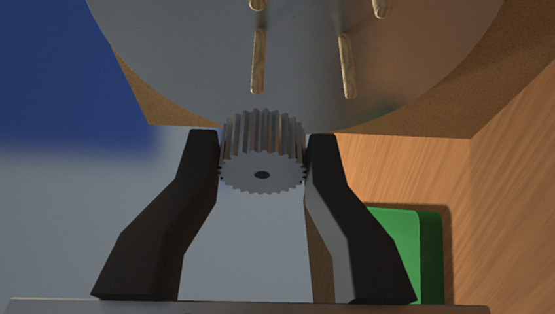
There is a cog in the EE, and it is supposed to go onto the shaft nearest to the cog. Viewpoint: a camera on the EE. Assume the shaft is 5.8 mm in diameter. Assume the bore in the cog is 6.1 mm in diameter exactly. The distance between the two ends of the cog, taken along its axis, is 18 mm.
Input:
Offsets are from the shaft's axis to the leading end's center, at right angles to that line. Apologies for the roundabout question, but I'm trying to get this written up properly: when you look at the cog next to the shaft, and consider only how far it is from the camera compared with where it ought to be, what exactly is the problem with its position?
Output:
It's too close to the camera

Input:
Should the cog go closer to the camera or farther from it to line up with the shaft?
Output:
Farther

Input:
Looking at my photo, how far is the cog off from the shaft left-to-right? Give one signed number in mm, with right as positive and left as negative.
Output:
+3.8 mm

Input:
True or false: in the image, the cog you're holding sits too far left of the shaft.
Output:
False

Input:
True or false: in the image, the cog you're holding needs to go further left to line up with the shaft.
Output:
True

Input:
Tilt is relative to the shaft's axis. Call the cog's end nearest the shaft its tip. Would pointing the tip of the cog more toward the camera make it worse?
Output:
No

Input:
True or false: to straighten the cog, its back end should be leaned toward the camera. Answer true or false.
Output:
false
